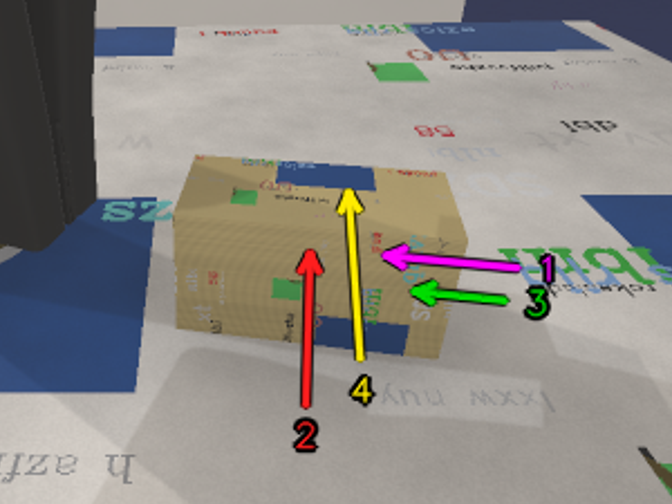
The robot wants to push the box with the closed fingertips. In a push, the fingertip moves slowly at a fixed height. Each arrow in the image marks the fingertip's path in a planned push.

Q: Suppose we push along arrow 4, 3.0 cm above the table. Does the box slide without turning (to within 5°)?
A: No
